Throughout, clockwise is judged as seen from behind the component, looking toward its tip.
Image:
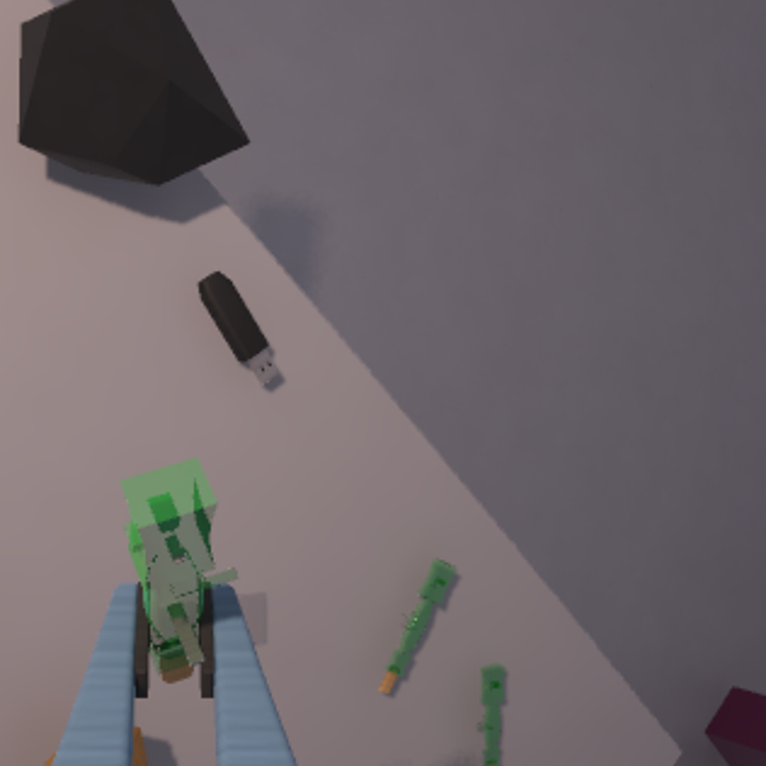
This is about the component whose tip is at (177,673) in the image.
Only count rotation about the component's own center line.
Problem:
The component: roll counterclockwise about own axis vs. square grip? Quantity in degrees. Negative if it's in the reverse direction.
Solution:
+20
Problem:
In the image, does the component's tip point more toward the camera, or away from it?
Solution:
away
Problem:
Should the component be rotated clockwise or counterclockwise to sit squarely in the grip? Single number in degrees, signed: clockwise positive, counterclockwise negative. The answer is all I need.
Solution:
+20
